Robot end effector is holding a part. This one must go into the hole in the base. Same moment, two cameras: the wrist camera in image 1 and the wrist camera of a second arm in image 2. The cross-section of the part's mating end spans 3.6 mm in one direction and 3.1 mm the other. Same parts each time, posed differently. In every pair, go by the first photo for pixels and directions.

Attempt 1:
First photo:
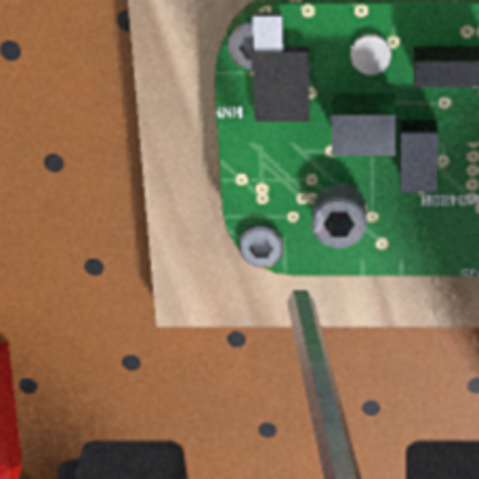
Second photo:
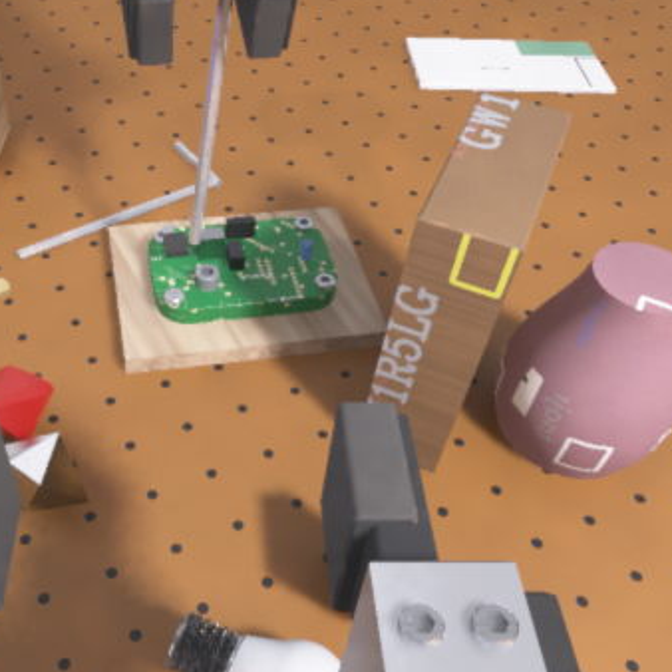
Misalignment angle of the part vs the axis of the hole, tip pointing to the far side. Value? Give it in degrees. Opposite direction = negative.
9
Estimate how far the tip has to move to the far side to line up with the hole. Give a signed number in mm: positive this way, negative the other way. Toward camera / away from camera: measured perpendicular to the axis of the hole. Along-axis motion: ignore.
-4.2
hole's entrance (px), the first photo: [339, 224]

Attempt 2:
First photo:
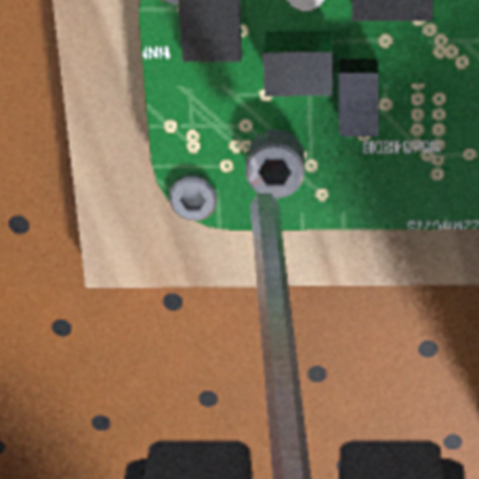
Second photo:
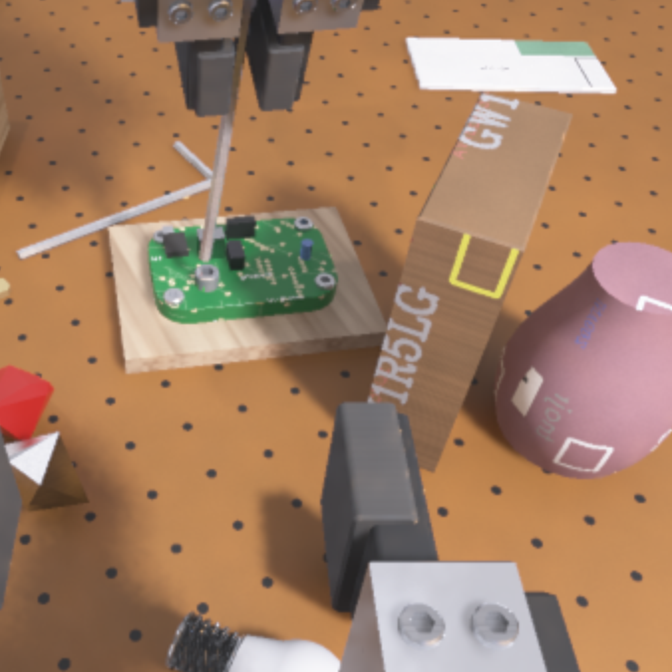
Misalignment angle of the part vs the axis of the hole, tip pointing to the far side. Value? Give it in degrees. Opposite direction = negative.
-3
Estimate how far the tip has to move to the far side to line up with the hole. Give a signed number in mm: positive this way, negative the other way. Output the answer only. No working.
-1.5
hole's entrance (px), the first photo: [274, 172]
